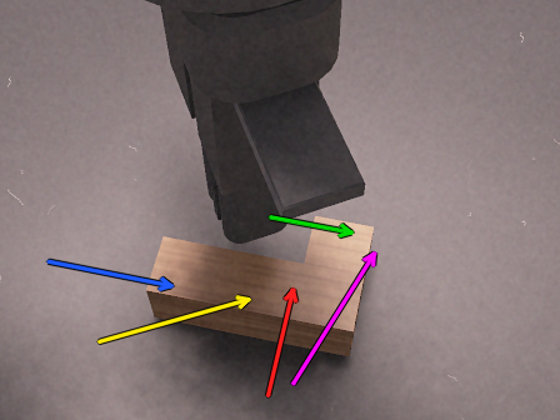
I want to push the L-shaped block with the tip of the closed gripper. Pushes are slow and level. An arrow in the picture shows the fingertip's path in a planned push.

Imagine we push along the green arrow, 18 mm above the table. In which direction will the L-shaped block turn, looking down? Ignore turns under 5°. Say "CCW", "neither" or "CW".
CW
